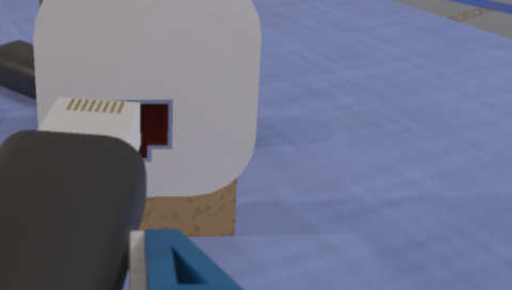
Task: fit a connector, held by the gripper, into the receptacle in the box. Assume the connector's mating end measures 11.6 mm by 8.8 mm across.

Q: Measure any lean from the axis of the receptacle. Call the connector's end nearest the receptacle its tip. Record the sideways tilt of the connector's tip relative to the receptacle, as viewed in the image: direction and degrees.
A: Right, 11°

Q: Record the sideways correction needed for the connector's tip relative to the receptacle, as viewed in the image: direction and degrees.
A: Left, 11°

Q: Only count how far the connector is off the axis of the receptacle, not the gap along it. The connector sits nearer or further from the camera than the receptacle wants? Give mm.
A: Nearer, 5.5 mm.

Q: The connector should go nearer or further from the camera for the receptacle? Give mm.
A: Further, 5.5 mm.

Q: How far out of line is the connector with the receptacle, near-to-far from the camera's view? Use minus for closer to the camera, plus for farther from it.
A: -5.5 mm

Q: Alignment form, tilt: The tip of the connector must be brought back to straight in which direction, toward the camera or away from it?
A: The tip must be brought back 3° away from the camera.

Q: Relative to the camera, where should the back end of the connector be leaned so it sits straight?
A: Toward the camera

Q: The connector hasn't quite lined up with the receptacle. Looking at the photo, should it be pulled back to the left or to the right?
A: It should be pulled back to the right.
